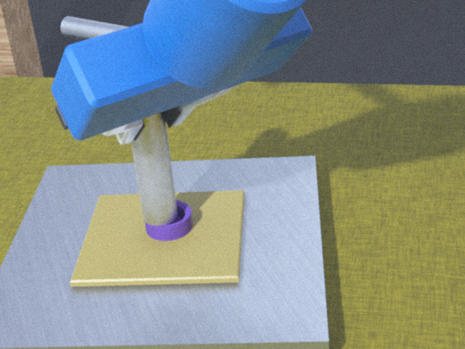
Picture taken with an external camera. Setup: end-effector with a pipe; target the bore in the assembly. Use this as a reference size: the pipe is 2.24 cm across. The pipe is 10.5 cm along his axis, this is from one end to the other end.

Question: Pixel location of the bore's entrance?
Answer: (167, 212)
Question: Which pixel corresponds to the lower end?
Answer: (160, 215)
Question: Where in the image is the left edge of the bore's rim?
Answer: (150, 215)
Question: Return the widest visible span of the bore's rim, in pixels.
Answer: 35
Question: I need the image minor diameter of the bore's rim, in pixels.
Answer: 19
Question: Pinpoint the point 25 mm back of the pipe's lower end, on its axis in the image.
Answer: (155, 182)
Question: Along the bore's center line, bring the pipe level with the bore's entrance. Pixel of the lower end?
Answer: (160, 215)
